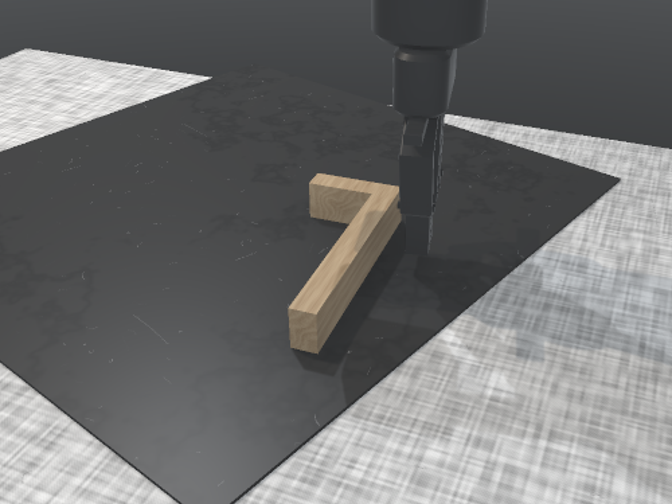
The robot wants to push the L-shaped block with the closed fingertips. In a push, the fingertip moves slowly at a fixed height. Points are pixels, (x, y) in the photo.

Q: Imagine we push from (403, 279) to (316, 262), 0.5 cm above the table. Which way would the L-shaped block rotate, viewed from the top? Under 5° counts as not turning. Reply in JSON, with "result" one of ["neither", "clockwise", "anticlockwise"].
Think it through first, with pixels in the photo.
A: In the photo, it goes mostly left.
The center of mass is at (350, 243). Projected to the push's height, it's at (350, 254).
The push's line passes below the center of mass.
Pushing left, below the center of mass, turns it clockwise.
Answer: {"result": "clockwise"}
